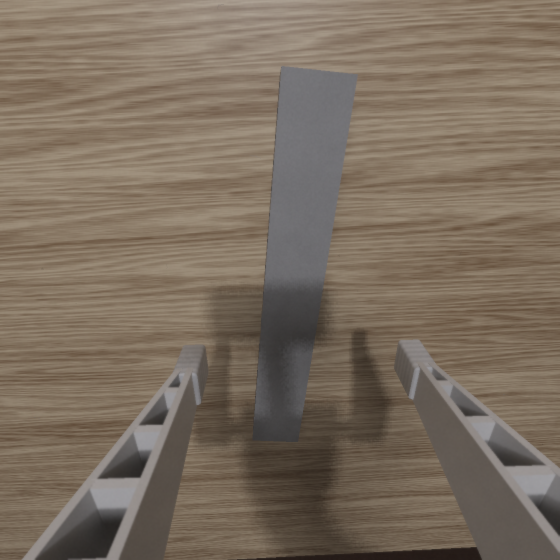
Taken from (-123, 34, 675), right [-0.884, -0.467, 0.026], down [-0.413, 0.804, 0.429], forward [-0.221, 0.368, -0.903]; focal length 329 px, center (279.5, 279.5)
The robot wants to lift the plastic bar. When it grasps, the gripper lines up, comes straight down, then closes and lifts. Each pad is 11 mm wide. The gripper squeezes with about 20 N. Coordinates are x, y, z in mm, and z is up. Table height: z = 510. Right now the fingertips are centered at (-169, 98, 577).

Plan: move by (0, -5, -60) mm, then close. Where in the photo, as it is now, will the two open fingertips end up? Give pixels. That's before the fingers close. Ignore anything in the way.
(231, 279) and (363, 276)

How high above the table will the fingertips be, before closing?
8 mm

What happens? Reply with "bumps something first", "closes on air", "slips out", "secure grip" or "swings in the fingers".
secure grip
